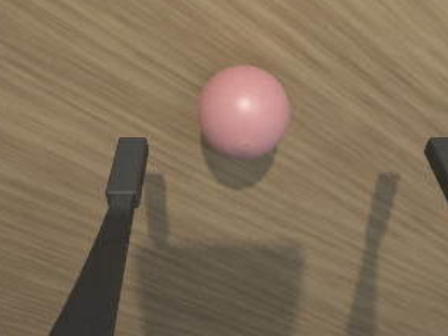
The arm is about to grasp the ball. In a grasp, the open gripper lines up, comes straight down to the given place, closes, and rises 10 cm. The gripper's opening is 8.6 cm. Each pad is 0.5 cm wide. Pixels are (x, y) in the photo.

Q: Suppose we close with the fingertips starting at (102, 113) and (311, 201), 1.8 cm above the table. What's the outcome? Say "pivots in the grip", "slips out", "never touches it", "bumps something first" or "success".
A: never touches it
